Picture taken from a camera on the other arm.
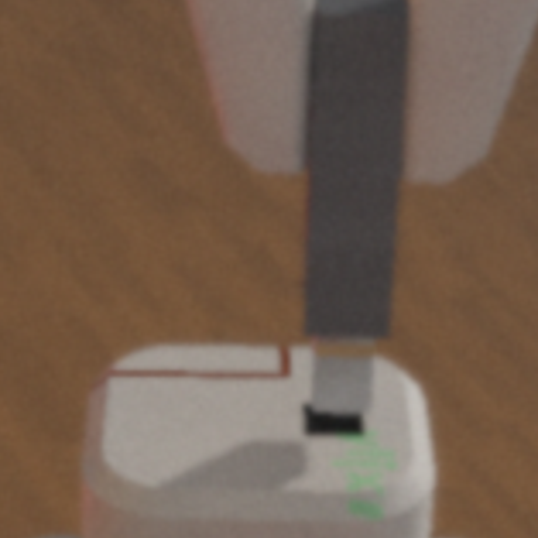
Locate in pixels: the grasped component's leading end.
[340, 396]
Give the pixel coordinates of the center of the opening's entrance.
[333, 419]
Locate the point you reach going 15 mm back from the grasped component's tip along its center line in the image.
[350, 208]
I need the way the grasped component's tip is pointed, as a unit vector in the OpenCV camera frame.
[-0.03, 0.90, 0.44]
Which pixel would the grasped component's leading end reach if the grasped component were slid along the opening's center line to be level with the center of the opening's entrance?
[339, 426]
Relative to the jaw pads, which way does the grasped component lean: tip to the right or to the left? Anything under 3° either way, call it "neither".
neither
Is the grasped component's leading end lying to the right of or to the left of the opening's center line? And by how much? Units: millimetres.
0.4 mm right
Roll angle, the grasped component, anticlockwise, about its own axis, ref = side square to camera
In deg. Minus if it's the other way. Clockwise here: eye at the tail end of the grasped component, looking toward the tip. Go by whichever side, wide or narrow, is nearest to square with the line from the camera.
3
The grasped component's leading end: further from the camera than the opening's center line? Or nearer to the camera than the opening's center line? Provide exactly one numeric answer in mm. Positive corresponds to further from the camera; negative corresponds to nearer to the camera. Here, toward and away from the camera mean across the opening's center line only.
-0.9
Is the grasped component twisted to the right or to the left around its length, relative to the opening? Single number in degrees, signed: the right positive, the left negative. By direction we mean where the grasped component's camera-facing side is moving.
-1
